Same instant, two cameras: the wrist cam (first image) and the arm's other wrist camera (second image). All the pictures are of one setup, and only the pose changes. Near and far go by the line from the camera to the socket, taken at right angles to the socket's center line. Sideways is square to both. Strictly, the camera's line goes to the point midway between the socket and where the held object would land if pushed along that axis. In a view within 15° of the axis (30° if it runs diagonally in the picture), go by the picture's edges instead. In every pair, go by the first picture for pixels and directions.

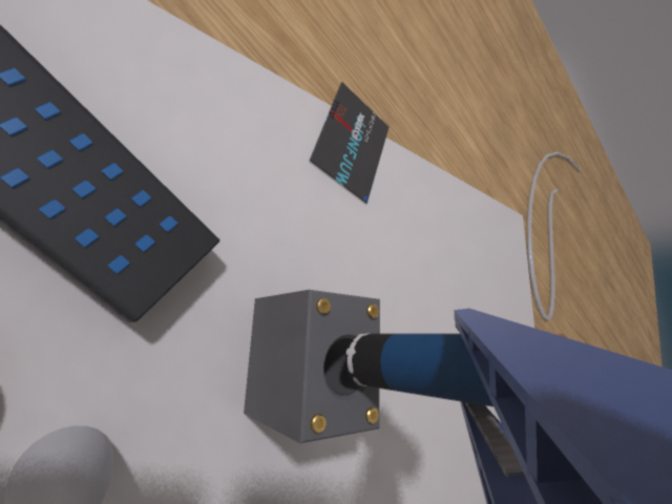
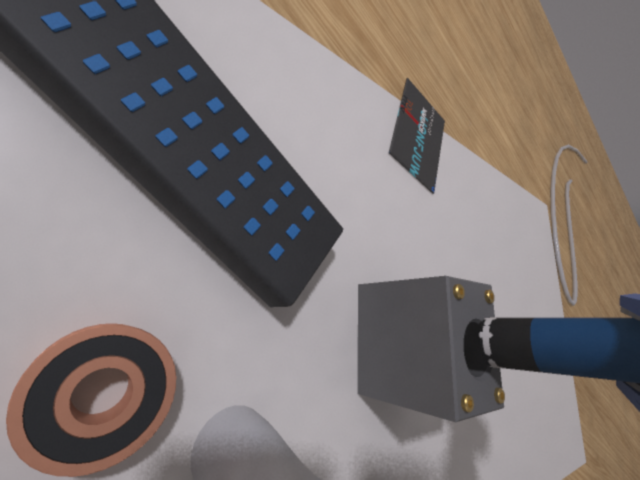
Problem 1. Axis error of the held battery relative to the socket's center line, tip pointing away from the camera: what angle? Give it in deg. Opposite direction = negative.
-3

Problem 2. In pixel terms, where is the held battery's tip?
[363, 359]

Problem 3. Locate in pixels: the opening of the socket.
[348, 366]

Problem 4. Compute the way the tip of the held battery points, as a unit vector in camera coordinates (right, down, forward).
[-0.65, 0.19, 0.73]

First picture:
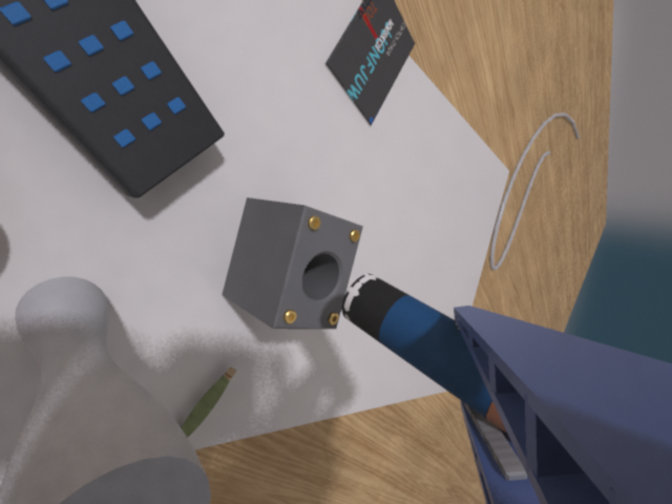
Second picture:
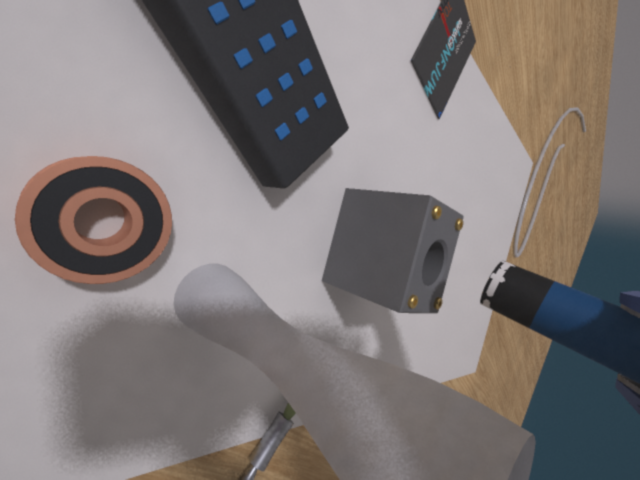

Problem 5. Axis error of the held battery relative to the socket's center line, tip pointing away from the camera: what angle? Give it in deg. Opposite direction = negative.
-8

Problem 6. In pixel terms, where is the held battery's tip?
[359, 296]

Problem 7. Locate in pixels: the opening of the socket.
[323, 277]

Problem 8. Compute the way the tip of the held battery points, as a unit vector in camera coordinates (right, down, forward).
[-0.69, -0.37, 0.62]

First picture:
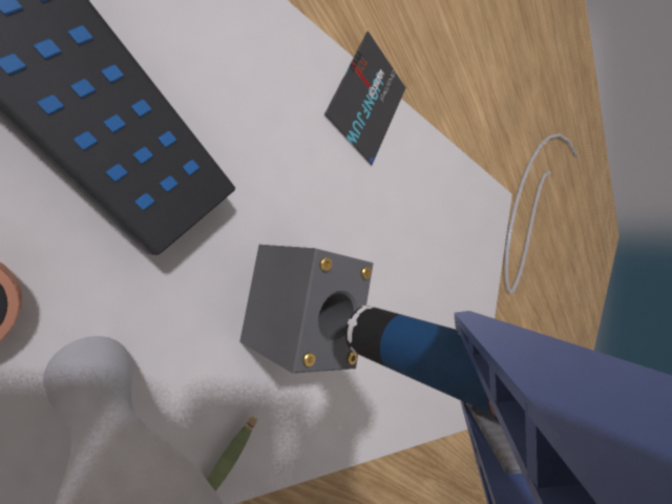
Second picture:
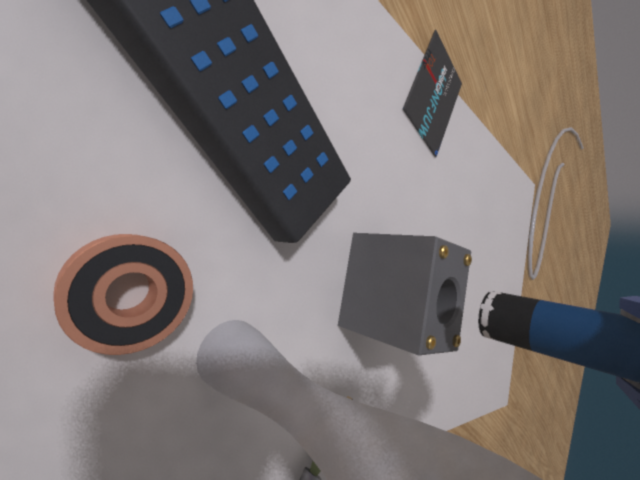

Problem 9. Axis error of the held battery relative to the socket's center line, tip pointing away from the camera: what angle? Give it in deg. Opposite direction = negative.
+1

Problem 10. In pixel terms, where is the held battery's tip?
[362, 329]

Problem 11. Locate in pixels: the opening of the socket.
[339, 317]

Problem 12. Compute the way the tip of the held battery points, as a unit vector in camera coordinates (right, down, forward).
[-0.64, -0.07, 0.76]
